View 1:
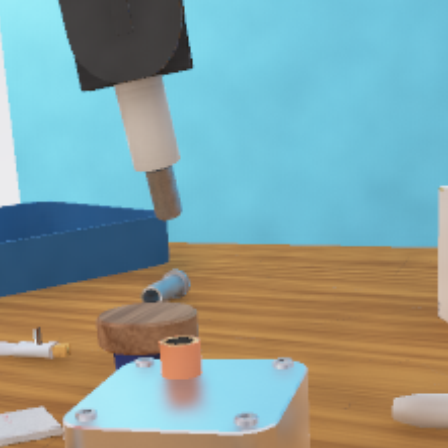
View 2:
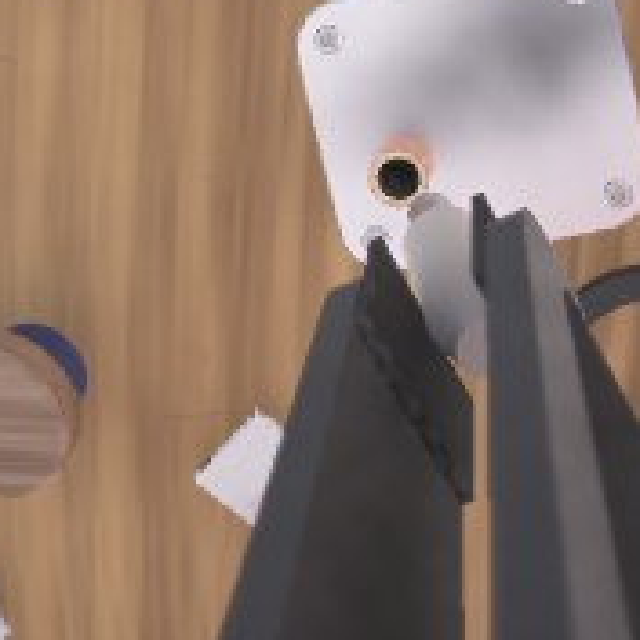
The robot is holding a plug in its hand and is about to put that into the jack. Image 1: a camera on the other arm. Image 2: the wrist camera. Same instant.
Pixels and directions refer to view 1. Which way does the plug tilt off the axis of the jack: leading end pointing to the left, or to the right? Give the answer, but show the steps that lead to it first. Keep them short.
Leading end at [170, 216]
20 mm back along its center line: [146, 118]
If it were straight, that would be at [162, 113]
The difference has a component of 16.3 px to the left
At about 5.2 px/mm, that's 16.3 / 5.2 = 3.1 mm
Its back end leans asin(3.1 / 20) = 9° that way, so its leading end points to the right
Final answer: Right

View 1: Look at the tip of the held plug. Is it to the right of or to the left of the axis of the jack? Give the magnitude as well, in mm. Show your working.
Leading end at [170, 216], jack at [179, 341]
Gap along the axis ≈ 27.7 mm
Pushed straight in, it lands at [179, 349]
Its miss has a component of 0.6 px to the left
Scale that way ≈ 4.72 px/mm
Offset = 0.6 / 4.72 = 0.1 mm
Final answer: 0.1 mm left

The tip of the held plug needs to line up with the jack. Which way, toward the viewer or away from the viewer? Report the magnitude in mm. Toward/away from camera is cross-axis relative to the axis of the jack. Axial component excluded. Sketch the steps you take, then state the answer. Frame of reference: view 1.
View 1: leading end at [170, 216], jack at [179, 341]
View 2: leading end at [429, 211], jack at [398, 178]
Let g be the gap along the axis, d the offset away from view 1's camera, and s the offset to the right in view 1
s ≈ -0.1 mm
In view 1 it looks 25.0 mm out along the axis: 0.97 g + 0.25 d = 25.0
In view 2 it looks 2.2 mm out along the axis: 0.28 g + 0.74 d - 0.61 s = 2.2
Solving: g = 27.7 mm, d = -7.6 mm
Final answer: 7.6 mm away

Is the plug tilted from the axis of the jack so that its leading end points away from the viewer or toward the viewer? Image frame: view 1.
Away
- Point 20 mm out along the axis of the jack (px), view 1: [173, 249]
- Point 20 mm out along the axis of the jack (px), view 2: [382, 219]
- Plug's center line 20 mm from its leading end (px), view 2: [458, 276]
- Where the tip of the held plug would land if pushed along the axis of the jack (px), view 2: [444, 155]

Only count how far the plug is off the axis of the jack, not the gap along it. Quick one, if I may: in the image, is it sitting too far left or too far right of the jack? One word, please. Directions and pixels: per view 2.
right

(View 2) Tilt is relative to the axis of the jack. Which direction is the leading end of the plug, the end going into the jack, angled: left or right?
left

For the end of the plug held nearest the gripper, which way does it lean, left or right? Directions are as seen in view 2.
right
